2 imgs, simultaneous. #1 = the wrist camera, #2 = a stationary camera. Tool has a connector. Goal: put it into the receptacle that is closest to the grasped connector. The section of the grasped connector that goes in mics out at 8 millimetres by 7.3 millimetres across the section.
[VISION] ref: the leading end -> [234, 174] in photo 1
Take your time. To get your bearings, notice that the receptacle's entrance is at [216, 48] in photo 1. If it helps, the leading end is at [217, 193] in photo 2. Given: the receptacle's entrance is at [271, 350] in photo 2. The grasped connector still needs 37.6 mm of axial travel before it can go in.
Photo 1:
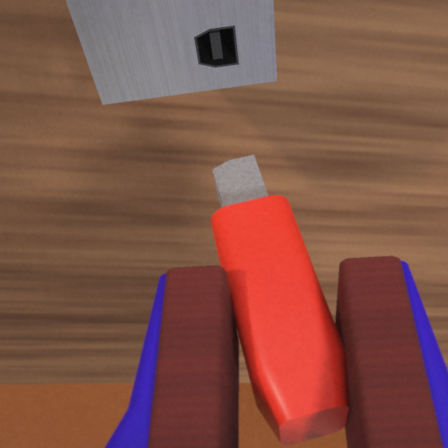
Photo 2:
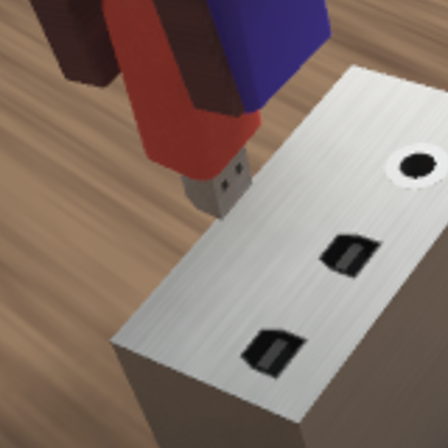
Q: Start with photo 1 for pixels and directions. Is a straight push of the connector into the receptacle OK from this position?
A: Not yet. Tilt the connector's rear end 7° left and 2° to the near side, pivoting on its leading end. Move the connector 0.6 mm to the near side. Then slide it straight in.
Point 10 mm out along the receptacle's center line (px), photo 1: [220, 76]
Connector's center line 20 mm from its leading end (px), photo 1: [264, 267]
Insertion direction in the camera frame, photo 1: [-0.12, -0.77, 0.63]
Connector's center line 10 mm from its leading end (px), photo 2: [206, 147]
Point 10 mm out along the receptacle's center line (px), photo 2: [259, 312]
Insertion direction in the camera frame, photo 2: [0.15, 0.64, 0.75]
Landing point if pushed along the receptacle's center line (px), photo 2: [269, 353]
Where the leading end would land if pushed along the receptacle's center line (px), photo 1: [217, 50]
